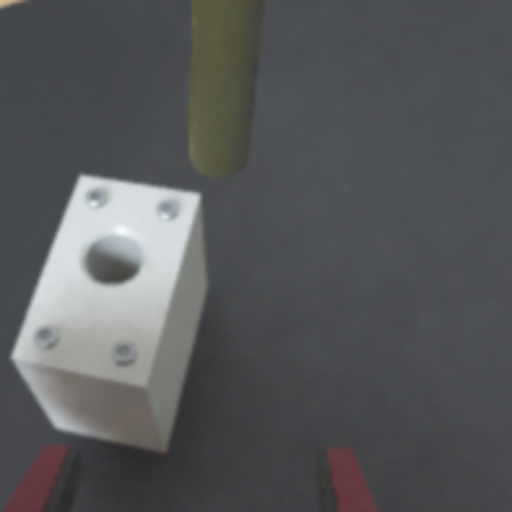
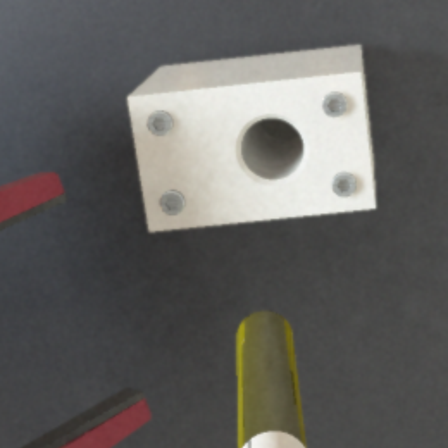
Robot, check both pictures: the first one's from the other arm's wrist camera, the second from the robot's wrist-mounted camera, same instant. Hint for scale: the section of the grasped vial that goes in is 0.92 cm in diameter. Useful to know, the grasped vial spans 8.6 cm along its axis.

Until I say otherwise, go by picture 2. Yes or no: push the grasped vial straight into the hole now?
No. Swing the grasped vial's tail end 6 deg to the left, pivoting on its leading end. Shift the grasped vial 7 mm to the left and 22 mm toward the viewer. Then guide it straight in.

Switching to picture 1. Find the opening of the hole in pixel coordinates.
(113, 256)

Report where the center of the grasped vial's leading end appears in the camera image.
(218, 158)

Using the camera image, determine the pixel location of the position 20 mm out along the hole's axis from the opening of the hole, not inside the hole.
(98, 197)

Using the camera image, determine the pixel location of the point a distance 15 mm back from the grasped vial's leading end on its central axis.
(223, 83)

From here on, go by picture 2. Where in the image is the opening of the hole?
(272, 150)

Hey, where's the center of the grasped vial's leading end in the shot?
(264, 334)

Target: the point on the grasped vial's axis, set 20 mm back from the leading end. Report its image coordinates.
(268, 387)

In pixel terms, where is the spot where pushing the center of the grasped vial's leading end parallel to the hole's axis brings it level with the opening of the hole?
(279, 264)

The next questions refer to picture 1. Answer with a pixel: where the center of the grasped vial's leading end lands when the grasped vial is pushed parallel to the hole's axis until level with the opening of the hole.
(223, 282)

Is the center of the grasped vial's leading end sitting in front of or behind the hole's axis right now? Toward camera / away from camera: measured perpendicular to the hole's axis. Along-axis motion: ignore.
In front

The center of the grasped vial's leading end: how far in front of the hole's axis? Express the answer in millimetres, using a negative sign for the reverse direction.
10
